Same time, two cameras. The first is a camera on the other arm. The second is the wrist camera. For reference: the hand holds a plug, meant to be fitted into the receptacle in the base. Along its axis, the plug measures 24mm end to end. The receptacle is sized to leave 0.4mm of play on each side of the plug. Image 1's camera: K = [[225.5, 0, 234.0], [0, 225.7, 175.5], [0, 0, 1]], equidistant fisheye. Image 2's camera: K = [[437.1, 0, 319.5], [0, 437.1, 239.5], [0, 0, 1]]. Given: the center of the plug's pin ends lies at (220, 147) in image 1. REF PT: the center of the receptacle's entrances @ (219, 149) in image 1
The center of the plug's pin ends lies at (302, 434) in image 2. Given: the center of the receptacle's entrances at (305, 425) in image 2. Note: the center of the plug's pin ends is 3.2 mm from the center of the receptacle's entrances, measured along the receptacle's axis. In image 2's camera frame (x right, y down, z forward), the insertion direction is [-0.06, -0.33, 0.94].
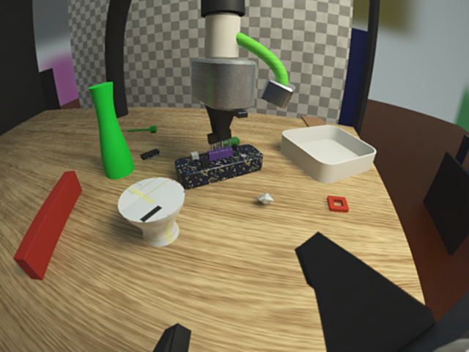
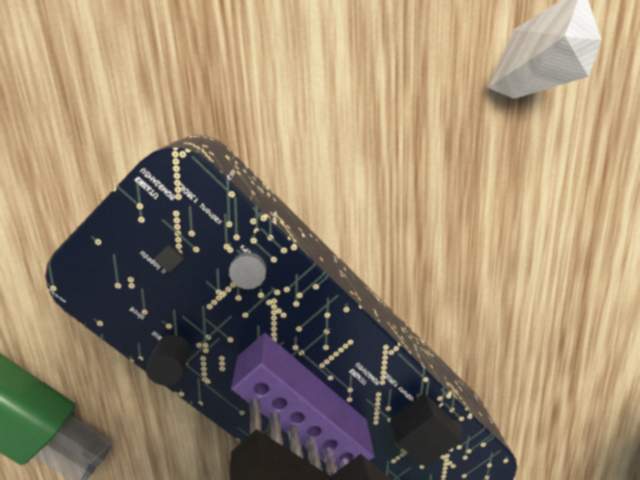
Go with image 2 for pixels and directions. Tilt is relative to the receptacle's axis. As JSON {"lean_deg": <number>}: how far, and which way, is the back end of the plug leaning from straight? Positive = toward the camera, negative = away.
{"lean_deg": -2}
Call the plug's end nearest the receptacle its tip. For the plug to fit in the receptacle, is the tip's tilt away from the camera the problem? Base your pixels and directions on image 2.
No
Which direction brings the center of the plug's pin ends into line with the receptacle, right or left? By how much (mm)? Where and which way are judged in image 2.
0.8 mm right
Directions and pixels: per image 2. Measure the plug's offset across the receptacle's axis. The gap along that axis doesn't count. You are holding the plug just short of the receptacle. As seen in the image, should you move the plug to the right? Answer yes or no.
Yes
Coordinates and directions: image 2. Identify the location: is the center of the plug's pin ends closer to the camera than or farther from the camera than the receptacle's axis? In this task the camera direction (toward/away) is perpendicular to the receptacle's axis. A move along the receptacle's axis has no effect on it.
Closer
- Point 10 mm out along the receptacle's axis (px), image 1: (219, 143)
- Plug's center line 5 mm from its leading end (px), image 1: (220, 144)
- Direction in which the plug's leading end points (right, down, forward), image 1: [0.06, 0.77, 0.64]
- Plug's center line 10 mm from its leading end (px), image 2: (309, 477)
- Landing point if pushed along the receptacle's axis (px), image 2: (301, 422)
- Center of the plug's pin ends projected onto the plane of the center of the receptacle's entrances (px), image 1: (220, 149)
